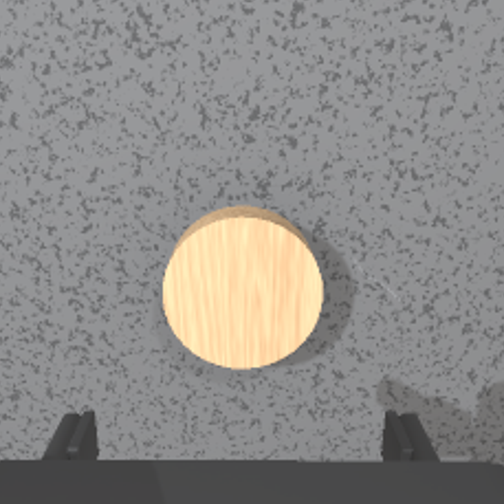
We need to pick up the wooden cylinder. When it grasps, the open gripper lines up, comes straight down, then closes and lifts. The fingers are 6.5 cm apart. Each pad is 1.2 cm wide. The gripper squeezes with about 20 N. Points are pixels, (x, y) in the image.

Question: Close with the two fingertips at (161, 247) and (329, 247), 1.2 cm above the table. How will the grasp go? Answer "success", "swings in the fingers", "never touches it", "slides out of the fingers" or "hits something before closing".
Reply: success
